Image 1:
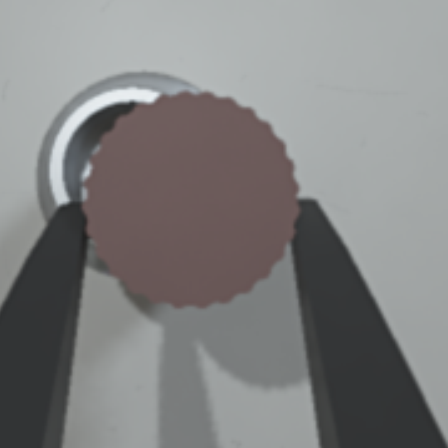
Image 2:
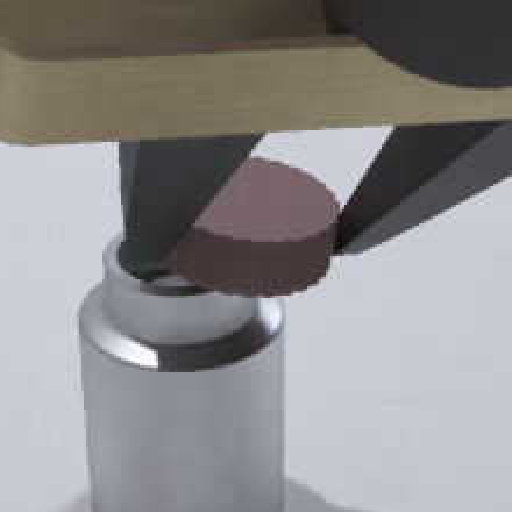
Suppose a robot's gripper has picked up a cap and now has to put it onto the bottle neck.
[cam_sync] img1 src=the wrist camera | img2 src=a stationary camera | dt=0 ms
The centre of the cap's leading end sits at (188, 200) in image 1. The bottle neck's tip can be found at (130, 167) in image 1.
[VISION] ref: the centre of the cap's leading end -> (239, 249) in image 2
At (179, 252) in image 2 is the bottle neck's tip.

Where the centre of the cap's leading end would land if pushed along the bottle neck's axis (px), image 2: (239, 261)
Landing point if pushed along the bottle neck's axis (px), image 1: (189, 200)
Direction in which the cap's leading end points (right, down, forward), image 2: [-0.10, 0.86, 0.50]
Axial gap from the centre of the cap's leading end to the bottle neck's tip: 3.4 mm
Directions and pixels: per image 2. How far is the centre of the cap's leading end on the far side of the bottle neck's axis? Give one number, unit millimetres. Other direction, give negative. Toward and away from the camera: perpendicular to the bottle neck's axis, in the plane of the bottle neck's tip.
-4.9
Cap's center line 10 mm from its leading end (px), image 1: (191, 198)
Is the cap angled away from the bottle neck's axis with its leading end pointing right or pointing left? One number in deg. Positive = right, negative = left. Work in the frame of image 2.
-8
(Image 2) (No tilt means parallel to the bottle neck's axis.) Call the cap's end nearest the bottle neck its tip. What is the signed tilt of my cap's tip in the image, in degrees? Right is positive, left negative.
-8°
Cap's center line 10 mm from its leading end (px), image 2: (245, 213)
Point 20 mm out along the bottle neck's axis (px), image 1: (115, 158)
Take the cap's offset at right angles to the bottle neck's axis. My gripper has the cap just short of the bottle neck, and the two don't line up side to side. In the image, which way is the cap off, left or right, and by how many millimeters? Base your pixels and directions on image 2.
Right, 14.6 mm
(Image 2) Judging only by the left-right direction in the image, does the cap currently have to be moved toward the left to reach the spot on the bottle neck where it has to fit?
Yes
